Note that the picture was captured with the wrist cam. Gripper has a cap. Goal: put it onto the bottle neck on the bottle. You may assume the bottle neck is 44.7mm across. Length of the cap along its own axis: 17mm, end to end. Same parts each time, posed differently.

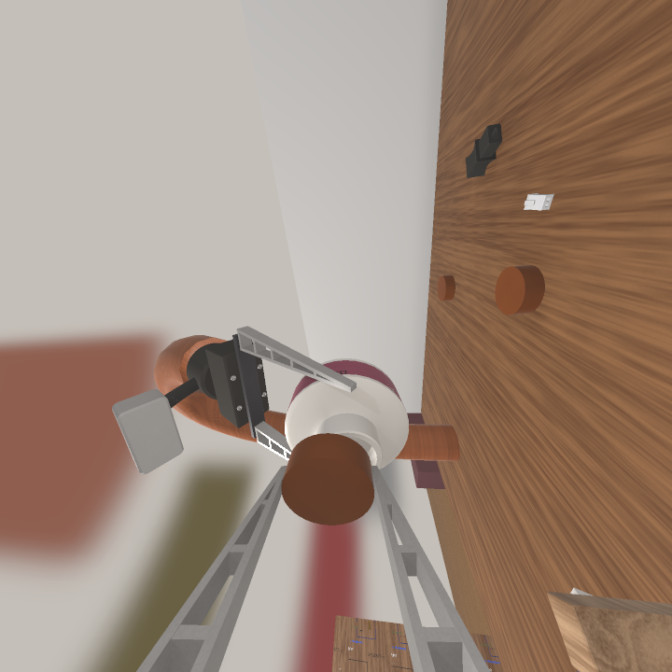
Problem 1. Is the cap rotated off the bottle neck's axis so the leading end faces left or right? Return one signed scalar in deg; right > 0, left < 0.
2.5
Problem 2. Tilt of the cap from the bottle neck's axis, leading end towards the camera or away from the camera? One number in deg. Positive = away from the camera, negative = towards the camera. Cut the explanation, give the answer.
0.4
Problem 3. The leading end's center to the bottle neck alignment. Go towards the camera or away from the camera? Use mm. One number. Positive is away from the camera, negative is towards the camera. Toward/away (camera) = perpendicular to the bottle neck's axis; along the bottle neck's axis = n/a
4
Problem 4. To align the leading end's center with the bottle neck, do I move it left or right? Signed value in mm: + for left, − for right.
-11

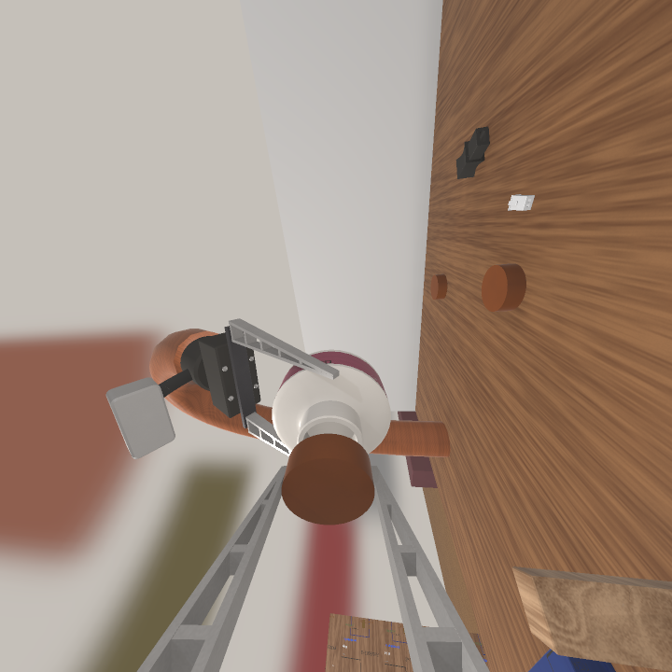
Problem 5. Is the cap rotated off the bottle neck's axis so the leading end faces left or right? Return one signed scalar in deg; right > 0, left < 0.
0.0
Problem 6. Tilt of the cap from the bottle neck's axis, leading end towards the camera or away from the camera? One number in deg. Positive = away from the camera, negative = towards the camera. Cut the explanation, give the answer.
0.0
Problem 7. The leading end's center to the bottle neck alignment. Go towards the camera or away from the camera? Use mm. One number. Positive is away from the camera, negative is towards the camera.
0
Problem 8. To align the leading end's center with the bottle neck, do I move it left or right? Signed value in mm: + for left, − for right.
0

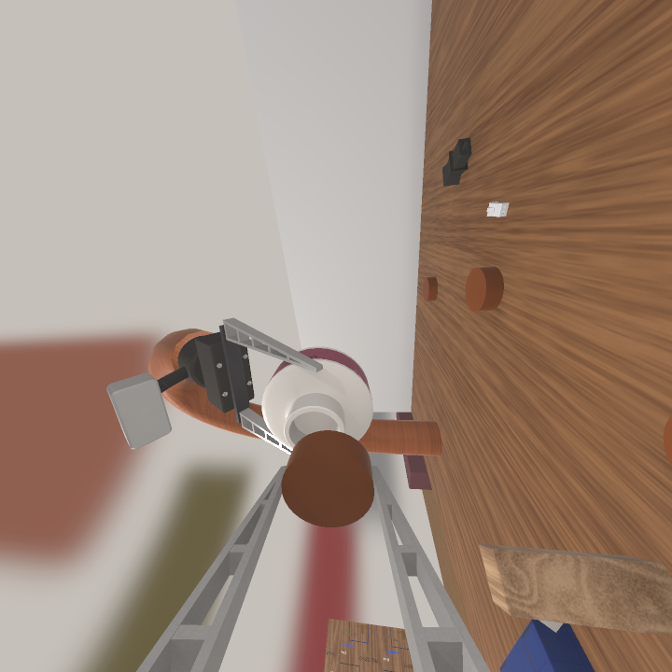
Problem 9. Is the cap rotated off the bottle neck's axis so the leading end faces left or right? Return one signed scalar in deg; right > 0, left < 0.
3.6
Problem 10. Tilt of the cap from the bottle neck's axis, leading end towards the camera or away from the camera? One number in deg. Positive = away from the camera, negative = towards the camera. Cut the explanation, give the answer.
4.7
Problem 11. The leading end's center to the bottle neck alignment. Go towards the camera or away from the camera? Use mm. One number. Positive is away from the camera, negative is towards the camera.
2
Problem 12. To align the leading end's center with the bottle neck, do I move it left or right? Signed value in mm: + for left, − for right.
12

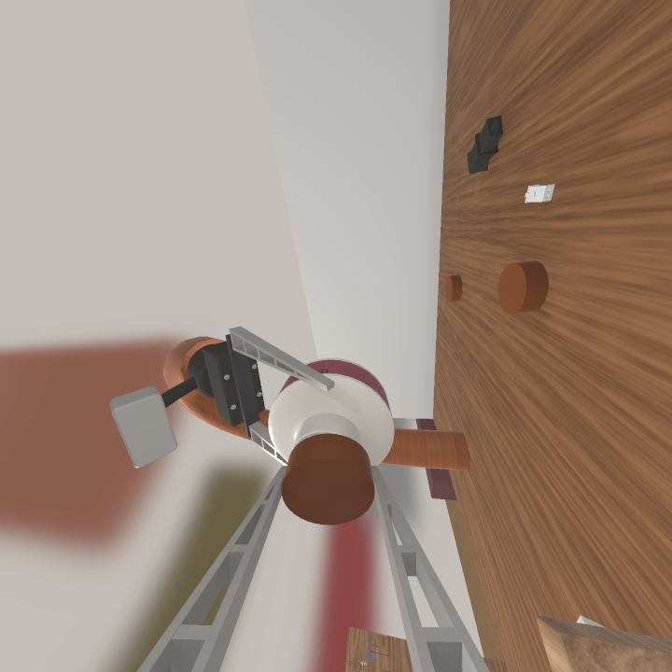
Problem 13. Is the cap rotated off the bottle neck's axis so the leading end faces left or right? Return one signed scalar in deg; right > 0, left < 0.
-3.9
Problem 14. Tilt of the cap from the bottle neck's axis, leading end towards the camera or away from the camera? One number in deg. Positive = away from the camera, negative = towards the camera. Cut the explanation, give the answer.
-0.6
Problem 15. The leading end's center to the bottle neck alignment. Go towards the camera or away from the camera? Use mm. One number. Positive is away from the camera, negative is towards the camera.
2
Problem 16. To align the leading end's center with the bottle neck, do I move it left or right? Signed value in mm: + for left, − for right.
2

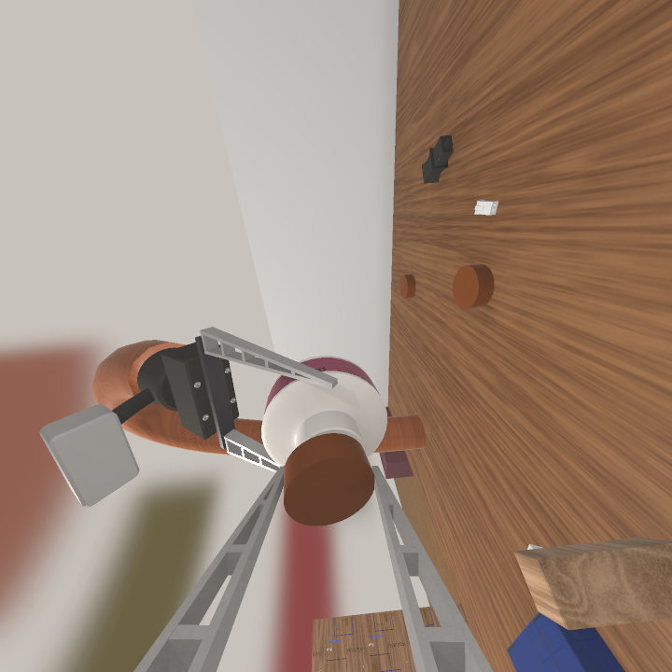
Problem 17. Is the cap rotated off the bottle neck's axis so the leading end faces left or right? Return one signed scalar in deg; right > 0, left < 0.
-3.6
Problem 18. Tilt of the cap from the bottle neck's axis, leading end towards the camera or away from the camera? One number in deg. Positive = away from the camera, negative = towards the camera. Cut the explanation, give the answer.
-0.9
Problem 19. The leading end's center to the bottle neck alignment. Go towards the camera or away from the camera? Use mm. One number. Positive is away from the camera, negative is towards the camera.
1
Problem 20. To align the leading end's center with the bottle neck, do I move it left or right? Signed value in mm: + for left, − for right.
-4
